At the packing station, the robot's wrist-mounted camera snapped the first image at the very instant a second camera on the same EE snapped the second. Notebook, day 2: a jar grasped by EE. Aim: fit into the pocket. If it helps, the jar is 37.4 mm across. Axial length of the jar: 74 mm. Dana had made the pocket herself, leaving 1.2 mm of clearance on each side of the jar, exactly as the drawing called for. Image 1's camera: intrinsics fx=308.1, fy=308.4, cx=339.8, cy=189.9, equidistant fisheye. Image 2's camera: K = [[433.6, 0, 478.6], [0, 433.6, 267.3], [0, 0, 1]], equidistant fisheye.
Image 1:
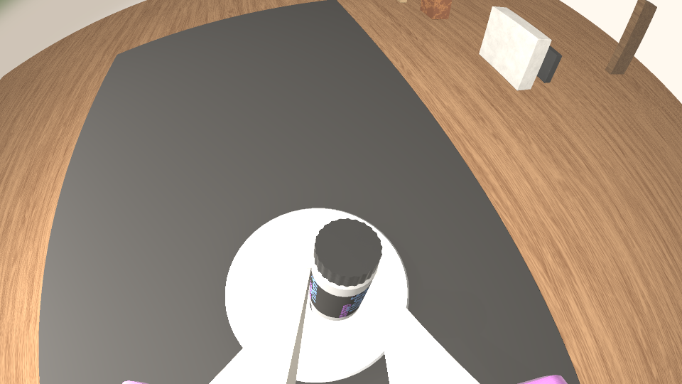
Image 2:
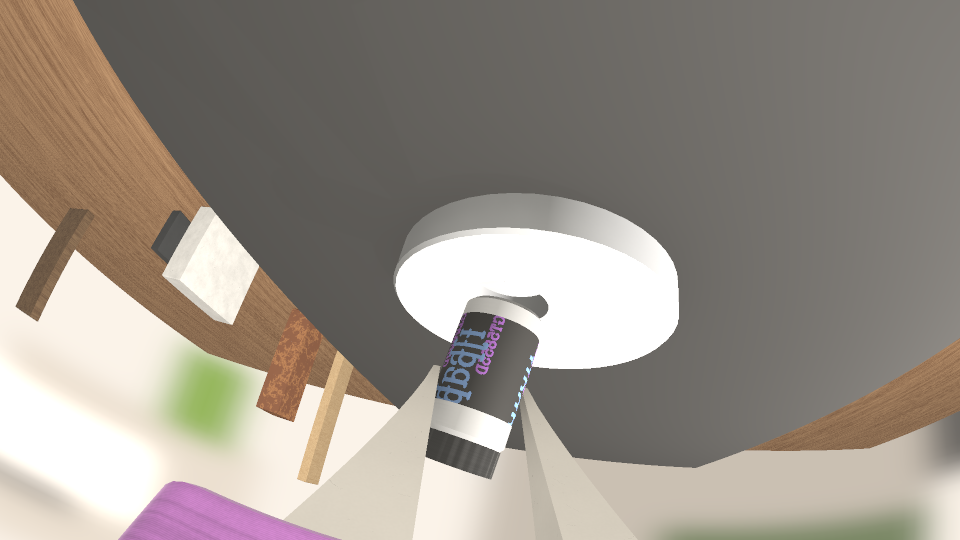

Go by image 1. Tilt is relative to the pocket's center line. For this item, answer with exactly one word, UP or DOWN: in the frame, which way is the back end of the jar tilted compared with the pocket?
UP
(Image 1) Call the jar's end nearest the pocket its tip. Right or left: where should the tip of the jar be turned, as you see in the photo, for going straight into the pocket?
right
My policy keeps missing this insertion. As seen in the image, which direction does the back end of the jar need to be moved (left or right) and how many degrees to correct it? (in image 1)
Left, 7 degrees
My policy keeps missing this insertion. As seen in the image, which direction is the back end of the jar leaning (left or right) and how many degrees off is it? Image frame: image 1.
Right, 7 degrees
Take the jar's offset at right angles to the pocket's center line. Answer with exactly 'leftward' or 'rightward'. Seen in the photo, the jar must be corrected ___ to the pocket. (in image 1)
rightward
